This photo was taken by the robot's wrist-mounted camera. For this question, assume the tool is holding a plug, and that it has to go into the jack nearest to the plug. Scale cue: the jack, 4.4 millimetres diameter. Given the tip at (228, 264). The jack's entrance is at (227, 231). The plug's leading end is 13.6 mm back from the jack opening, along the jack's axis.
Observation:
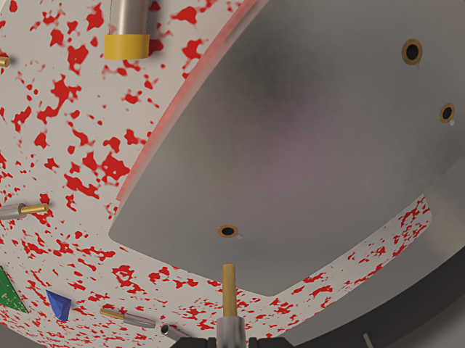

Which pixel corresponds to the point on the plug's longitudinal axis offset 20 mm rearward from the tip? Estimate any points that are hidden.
(230, 326)
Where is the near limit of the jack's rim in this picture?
(227, 227)
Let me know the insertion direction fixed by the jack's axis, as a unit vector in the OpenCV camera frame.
[-0.03, -0.61, 0.79]
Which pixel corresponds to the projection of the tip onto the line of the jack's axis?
(228, 264)
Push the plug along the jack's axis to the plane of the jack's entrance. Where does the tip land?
(227, 231)
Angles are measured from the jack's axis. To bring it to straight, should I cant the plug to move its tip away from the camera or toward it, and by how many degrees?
Tip away from the camera, 4°
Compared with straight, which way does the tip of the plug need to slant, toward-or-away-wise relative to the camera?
Away from the camera
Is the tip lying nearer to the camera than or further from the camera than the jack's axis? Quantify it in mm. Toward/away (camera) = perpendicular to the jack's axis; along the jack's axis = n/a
further, 0.1 mm
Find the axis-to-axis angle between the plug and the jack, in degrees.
4°
